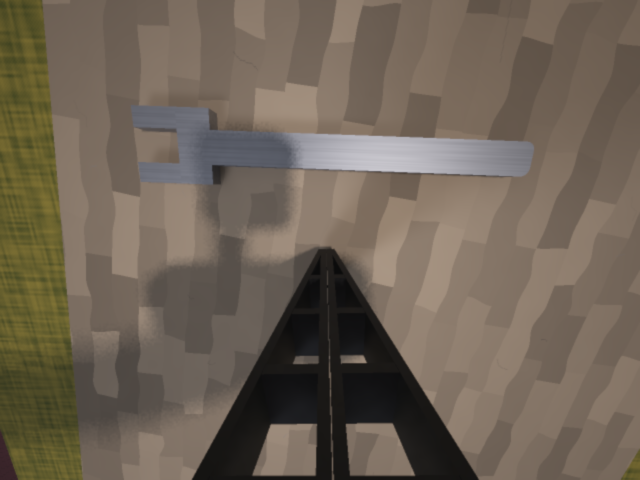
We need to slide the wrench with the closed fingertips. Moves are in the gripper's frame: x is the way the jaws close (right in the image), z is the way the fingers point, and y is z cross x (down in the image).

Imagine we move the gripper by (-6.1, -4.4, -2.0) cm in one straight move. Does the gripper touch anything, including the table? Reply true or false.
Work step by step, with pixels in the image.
Path of the gripper's tip: (326, 263) to (157, 188)
Height above the table: 0.4 cm to 3.1 cm
Nothing is in the way.
Answer: false
